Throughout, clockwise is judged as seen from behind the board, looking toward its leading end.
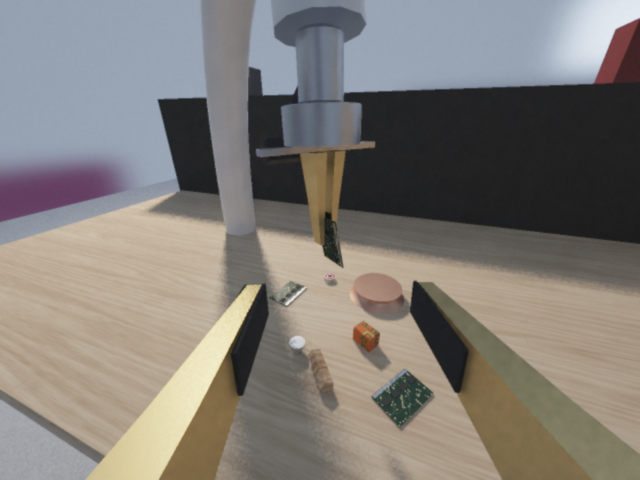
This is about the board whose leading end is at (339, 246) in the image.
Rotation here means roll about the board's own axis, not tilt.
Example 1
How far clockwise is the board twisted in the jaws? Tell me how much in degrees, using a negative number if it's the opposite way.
10.6
